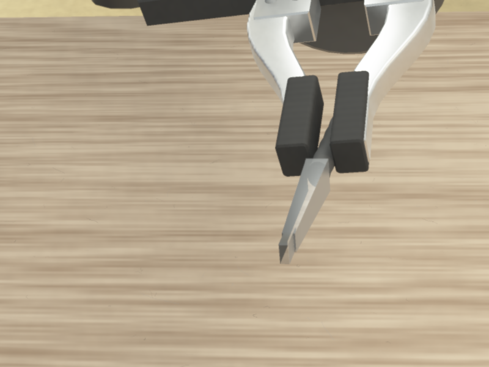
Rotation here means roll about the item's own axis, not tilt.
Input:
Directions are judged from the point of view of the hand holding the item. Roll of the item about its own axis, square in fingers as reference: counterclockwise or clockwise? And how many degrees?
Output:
4.0 deg counterclockwise
